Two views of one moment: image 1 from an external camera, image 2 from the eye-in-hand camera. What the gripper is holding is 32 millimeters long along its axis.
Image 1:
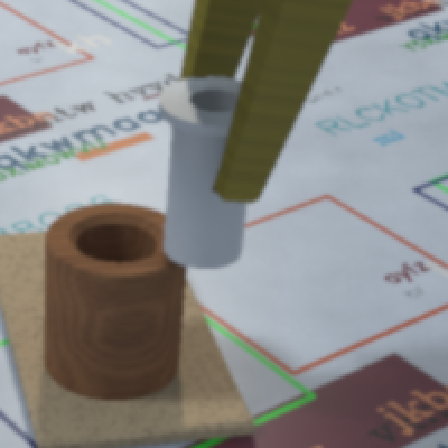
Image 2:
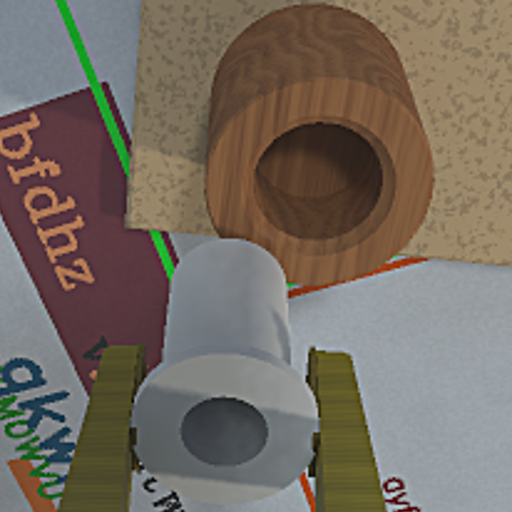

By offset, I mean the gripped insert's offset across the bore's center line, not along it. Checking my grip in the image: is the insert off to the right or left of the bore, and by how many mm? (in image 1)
Right, 17.6 mm
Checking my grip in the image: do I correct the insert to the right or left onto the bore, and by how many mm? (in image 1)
Left, 17.6 mm
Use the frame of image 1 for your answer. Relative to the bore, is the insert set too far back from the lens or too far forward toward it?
Too far forward toward the lens, 5.5 mm.
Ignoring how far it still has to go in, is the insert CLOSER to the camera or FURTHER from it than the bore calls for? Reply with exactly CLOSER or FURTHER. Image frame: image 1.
CLOSER
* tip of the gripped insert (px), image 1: (202, 248)
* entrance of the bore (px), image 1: (117, 237)
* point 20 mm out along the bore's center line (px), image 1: (120, 148)
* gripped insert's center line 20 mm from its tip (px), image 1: (210, 158)
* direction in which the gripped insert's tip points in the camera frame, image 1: [-0.02, 0.78, 0.62]
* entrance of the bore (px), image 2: (318, 188)
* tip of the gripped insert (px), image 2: (228, 289)
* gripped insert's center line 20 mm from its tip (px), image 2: (226, 372)
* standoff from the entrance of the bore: 1.8 mm
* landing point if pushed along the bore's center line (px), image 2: (228, 283)
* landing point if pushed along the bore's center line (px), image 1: (202, 256)
